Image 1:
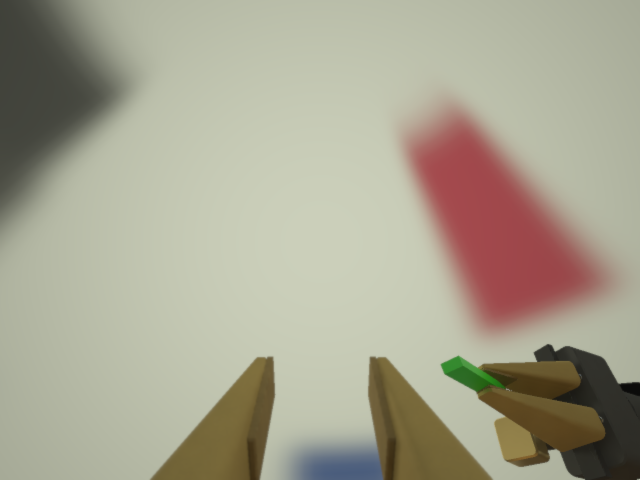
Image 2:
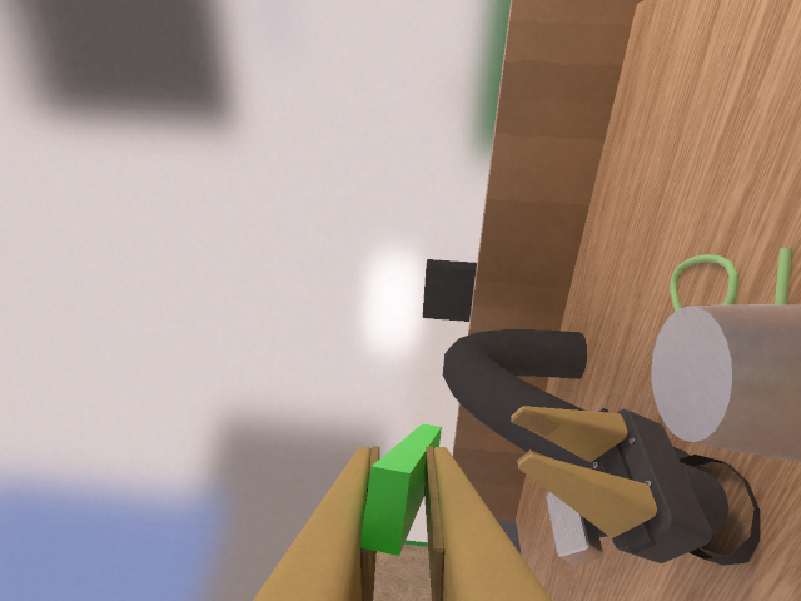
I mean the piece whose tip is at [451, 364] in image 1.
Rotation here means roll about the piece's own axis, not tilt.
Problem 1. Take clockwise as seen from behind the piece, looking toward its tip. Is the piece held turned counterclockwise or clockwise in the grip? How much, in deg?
Clockwise, 8°

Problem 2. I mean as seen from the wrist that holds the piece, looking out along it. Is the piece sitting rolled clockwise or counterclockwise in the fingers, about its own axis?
Clockwise
